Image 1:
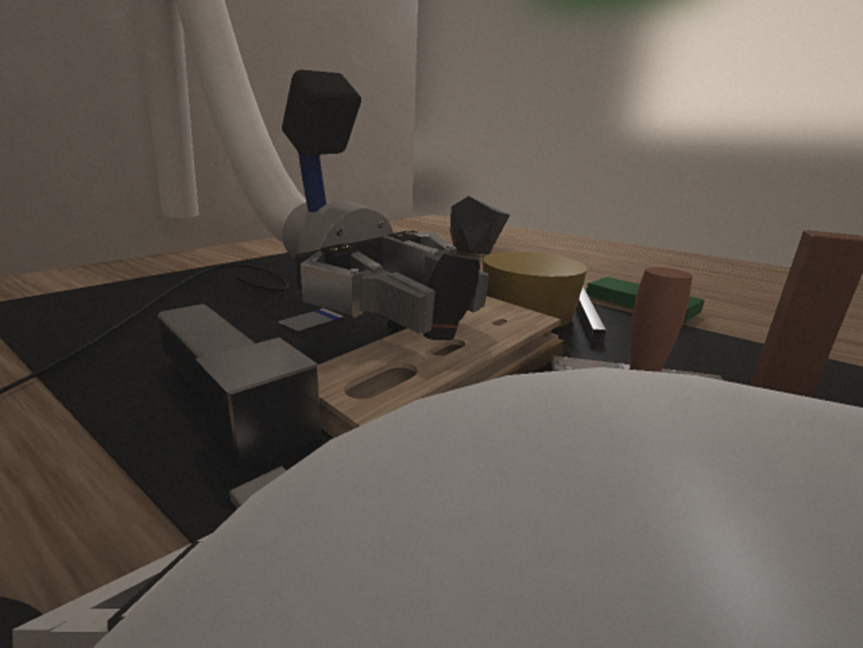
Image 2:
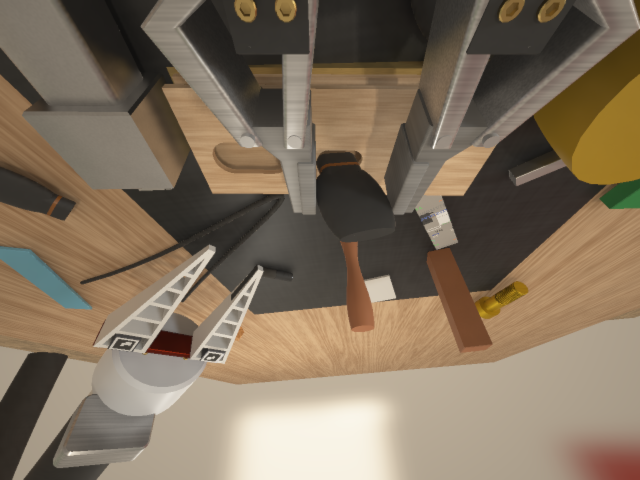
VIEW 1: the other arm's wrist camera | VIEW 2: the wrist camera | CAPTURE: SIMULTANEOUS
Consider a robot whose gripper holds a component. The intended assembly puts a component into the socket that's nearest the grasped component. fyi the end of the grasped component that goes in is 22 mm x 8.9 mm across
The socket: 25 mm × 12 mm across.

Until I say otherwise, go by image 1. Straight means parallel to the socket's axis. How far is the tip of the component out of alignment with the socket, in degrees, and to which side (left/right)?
16 degrees, left
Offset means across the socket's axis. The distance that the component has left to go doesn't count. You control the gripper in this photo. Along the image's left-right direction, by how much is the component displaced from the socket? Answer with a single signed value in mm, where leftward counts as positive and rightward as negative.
+6 mm
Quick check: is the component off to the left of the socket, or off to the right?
It's off to the left.
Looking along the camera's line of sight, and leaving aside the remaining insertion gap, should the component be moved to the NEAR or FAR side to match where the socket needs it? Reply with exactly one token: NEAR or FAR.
NEAR
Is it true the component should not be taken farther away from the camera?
Yes
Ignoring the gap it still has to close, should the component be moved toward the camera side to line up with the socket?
Yes
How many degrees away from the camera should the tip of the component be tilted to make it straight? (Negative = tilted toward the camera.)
8°
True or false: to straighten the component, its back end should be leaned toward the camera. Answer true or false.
true
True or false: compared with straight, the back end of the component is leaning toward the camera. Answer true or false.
false
